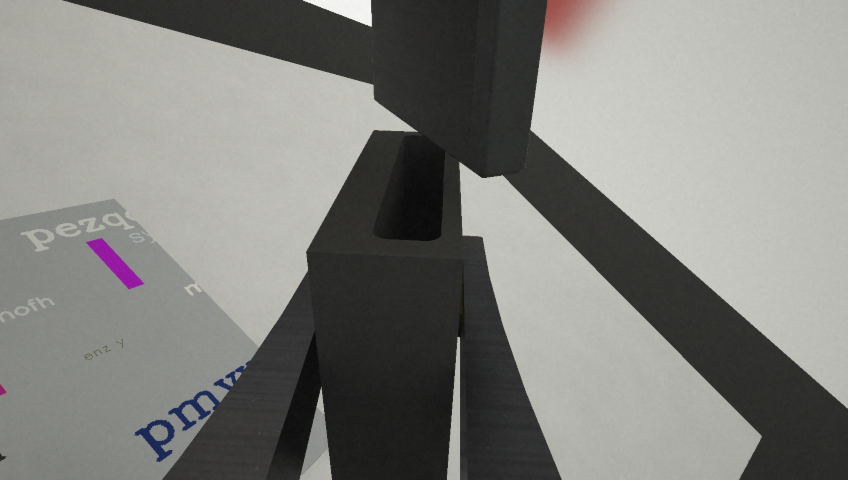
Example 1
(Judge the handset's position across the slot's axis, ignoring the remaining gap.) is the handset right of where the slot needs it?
yes
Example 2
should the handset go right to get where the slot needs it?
no
